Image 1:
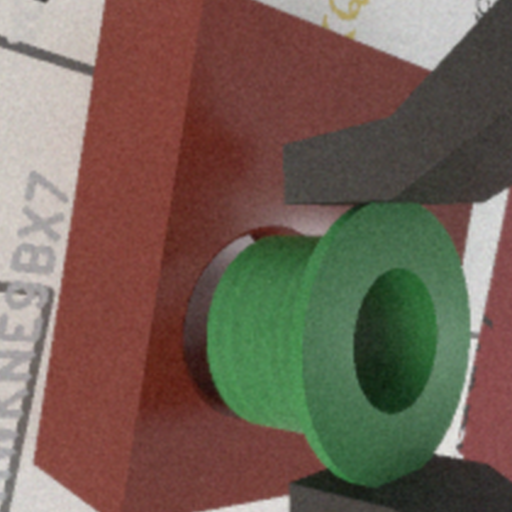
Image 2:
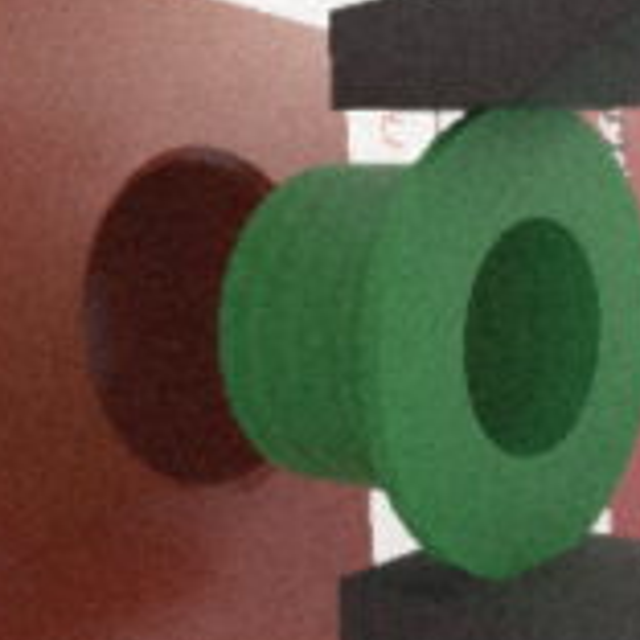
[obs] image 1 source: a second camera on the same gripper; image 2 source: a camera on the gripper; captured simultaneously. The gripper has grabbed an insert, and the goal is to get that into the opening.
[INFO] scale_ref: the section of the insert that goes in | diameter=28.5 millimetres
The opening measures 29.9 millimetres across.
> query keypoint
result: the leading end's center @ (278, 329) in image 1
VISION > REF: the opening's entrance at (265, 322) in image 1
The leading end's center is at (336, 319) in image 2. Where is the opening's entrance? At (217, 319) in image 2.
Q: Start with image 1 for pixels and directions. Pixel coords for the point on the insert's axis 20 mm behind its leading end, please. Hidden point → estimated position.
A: (385, 339)
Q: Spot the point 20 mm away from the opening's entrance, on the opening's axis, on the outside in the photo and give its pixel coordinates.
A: (351, 351)
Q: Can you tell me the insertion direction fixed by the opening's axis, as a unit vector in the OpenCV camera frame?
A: [-0.72, -0.14, 0.68]
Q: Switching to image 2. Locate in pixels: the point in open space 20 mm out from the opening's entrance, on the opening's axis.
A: (395, 298)
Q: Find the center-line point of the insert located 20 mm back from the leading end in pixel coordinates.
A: (515, 335)
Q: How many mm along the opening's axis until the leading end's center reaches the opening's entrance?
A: 9.5 mm
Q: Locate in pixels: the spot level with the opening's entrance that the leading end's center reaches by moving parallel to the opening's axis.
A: (257, 327)
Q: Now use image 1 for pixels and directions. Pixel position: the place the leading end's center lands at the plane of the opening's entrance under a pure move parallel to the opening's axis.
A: (240, 316)
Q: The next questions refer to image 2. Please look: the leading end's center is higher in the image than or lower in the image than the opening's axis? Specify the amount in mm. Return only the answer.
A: lower, 1.2 mm
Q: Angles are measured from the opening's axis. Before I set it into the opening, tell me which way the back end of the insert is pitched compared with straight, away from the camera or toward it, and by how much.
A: Toward the camera by 5°
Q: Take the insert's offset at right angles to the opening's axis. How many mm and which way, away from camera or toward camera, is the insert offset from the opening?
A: 5.3 mm away from the camera.
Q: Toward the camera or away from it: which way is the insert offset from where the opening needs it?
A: Away
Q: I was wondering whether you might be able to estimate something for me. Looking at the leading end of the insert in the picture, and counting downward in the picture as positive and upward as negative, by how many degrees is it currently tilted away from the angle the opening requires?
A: -8°
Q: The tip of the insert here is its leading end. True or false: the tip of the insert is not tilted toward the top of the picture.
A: False
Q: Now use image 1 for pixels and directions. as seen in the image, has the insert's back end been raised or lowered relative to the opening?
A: it's been raised.
